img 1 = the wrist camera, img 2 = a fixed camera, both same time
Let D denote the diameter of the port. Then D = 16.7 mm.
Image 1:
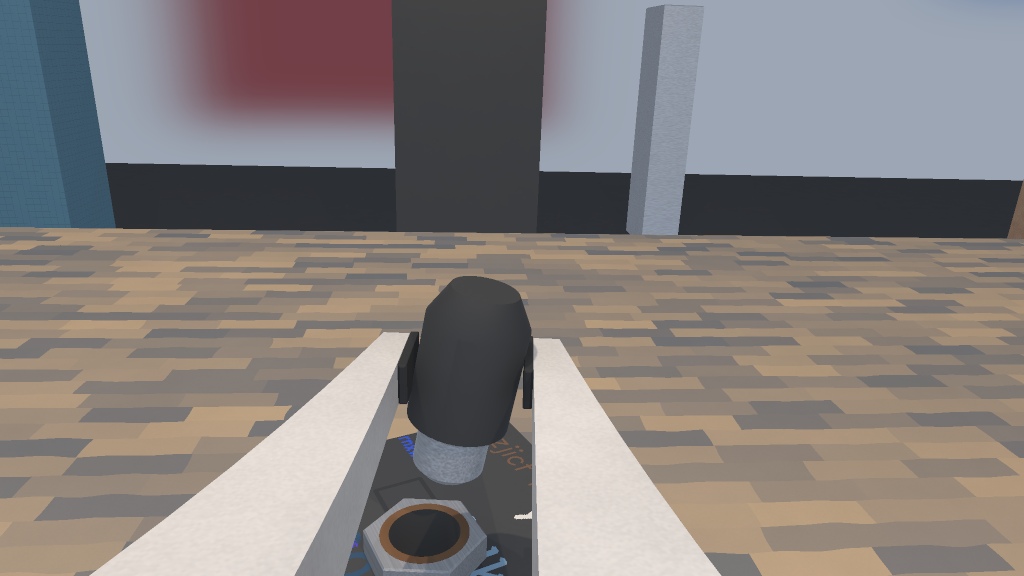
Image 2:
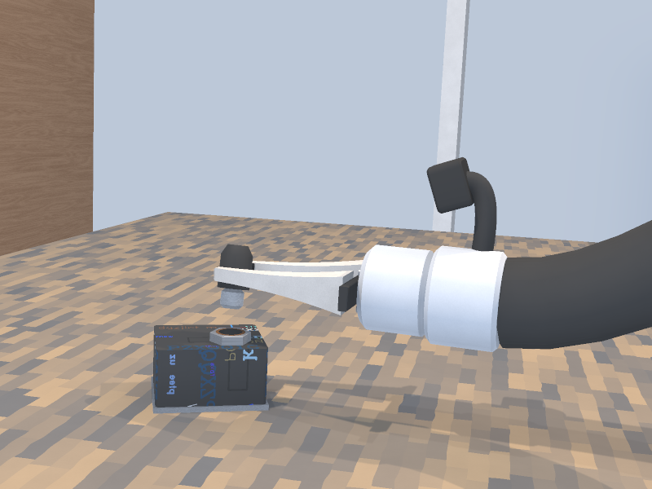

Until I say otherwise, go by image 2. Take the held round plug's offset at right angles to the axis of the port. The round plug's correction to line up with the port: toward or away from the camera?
Toward

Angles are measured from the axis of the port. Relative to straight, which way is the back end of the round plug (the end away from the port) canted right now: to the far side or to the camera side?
Far side

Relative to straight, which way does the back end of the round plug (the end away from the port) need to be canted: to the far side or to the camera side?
Camera side

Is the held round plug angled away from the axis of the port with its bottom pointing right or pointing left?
left

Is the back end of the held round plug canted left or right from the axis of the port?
right

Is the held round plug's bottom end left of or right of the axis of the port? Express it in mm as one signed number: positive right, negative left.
-0.2

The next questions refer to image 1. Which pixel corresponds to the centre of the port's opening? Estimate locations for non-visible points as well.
(424,531)

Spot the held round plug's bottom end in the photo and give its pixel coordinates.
(446,469)

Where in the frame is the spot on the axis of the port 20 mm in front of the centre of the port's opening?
(424,457)

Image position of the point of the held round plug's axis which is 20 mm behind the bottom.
(463,393)

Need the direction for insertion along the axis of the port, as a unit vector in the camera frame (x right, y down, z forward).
[-0.03, 0.94, 0.33]

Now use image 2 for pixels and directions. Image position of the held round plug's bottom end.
(231,308)

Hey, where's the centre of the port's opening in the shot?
(230,331)

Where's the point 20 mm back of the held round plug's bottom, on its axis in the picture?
(234,280)

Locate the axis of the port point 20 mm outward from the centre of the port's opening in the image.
(231,304)

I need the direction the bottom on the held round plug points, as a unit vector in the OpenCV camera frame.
[-0.11, 0.99, -0.02]

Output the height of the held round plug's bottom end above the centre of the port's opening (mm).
15.7 mm

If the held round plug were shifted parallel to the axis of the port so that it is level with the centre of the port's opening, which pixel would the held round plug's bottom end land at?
(230,330)

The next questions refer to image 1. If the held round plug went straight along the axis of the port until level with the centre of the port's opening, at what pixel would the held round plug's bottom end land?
(446,526)

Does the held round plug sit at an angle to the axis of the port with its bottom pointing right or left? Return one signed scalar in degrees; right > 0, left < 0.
-10

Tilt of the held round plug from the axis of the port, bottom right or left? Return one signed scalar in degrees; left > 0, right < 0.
+10

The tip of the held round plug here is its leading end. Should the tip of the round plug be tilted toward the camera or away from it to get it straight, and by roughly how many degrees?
Toward the camera, 2°
